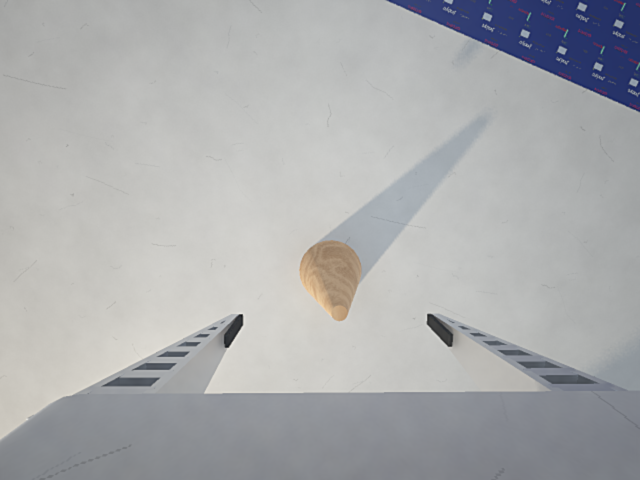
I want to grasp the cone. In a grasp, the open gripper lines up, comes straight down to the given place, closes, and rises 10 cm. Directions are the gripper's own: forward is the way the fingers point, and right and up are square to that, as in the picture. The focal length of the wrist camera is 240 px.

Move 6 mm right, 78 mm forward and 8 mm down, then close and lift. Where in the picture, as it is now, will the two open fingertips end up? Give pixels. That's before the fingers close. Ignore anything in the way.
(278, 286) and (392, 286)

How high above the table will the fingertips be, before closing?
52 mm

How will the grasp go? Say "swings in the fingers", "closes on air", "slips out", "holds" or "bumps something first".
holds

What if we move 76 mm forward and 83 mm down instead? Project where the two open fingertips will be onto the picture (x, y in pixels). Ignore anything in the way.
(272, 368) and (383, 367)

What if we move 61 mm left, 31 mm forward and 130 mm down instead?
(180, 468) and (315, 467)

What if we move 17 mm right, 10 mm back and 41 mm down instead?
(272, 403) and (462, 402)

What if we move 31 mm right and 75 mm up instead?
(299, 176) and (495, 177)

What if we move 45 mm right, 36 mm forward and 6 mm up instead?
(325, 287) and (468, 287)

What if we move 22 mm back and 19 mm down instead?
(230, 381) and (445, 380)

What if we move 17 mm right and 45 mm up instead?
(272, 236) and (463, 237)

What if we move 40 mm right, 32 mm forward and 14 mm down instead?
(317, 317) and (462, 317)
